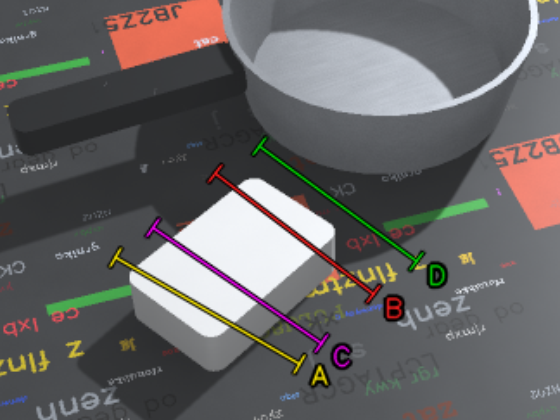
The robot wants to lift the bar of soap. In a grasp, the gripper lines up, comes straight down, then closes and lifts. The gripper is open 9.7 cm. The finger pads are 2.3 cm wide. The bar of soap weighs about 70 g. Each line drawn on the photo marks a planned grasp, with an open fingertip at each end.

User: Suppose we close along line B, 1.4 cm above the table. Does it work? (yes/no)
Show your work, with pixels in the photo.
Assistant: Open fingertips: (215, 173) and (373, 294)
Way in: clear.
The fingers overlap it by 0.8 cm from their tips.
Width at the pads: 4.9 cm
Once gripped, the pads press on it head-on.
Weight: about 70 g
Center of mass: (234, 271), 3.1 cm horizontally from the middle of where it's gripped
The pads can hold that.
Answer: yes
